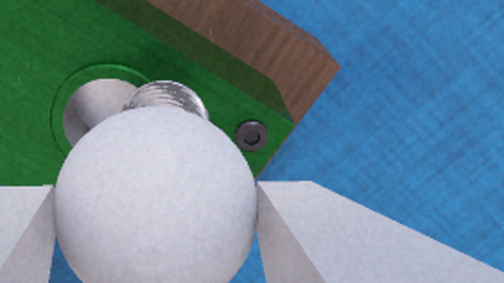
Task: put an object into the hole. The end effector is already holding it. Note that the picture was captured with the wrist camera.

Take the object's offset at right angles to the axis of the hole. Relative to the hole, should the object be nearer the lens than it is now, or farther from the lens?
Farther
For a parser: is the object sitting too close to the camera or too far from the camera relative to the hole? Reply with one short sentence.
It is too close to the camera.
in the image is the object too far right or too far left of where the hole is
too far right
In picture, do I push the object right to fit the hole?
No
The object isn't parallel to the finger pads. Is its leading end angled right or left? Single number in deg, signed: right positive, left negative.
3
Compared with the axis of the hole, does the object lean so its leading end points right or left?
Right
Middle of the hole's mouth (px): (109, 123)
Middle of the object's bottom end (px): (164, 121)
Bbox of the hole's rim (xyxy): [63, 78, 155, 165]
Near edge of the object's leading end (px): (169, 80)
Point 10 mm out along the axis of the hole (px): (104, 145)
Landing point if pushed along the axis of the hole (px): (164, 101)
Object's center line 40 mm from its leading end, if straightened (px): (163, 258)
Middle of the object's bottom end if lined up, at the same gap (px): (104, 144)
